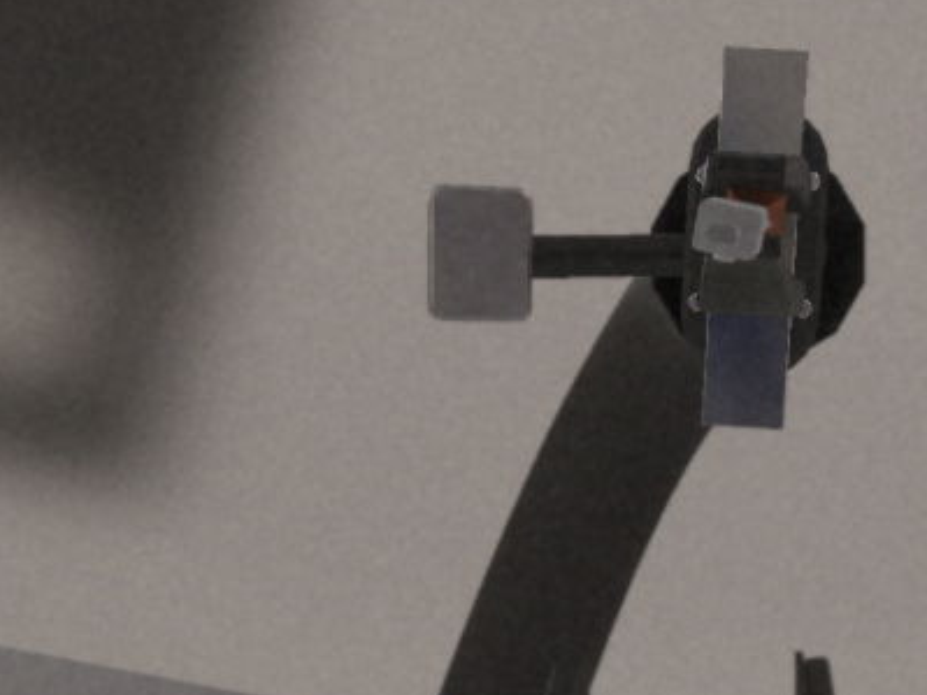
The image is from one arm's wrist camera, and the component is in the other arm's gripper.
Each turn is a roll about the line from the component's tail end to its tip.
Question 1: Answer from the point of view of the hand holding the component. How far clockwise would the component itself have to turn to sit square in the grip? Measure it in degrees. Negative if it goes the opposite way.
+9
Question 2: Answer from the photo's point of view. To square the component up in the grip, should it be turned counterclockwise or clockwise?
counterclockwise
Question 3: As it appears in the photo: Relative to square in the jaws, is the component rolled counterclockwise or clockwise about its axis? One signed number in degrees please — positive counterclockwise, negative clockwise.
-9
